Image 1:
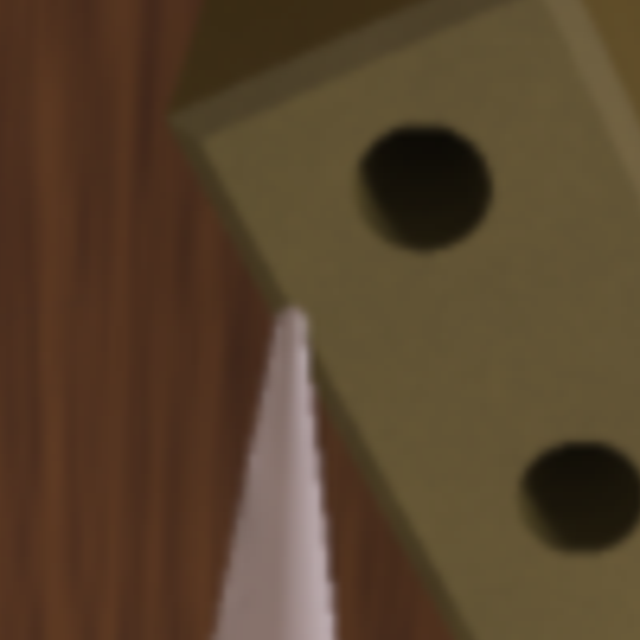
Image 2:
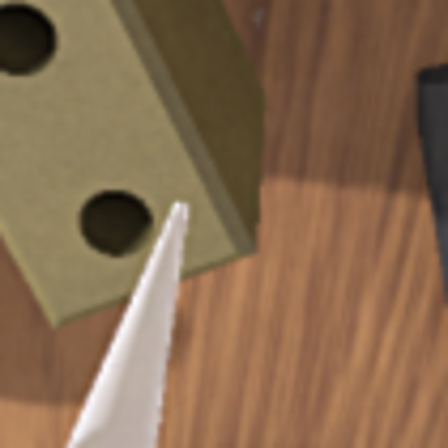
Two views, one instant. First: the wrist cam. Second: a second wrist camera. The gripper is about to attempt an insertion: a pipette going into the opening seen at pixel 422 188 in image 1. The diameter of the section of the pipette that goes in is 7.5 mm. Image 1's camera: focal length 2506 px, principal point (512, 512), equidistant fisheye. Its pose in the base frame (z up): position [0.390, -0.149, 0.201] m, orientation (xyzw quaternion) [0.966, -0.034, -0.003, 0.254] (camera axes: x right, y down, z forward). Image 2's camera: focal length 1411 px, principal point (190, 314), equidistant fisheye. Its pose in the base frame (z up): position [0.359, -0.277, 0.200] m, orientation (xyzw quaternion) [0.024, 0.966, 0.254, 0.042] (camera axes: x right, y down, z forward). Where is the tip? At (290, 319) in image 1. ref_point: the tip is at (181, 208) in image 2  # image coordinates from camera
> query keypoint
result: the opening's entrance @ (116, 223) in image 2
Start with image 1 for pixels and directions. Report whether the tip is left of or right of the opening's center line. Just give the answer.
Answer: left

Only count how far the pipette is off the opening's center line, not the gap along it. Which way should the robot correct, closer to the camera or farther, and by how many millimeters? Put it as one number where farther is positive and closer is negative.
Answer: -6.6 mm

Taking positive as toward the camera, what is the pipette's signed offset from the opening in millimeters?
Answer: -6.6 mm
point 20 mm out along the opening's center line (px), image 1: (415, 323)
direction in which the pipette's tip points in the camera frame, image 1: [-0.06, -0.49, 0.87]
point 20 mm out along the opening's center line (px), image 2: (93, 307)
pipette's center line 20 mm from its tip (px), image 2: (156, 295)
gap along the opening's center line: 7.2 mm
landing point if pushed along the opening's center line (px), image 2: (185, 181)
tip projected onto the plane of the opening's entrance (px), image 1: (298, 271)

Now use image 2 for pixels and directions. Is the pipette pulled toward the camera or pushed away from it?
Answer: pulled

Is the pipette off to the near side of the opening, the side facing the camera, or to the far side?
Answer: near
